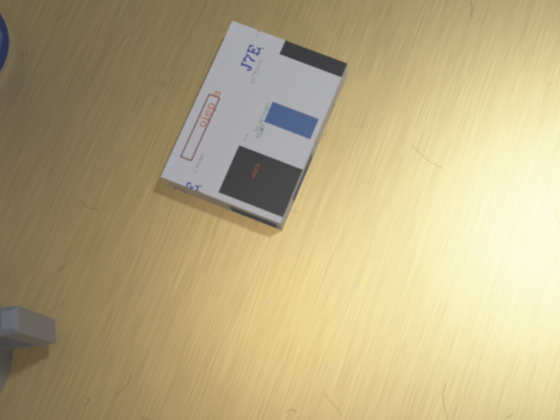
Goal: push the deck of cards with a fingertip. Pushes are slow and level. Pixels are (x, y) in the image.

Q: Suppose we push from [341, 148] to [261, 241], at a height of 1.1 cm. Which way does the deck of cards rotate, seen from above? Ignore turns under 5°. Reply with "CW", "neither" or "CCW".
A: CW
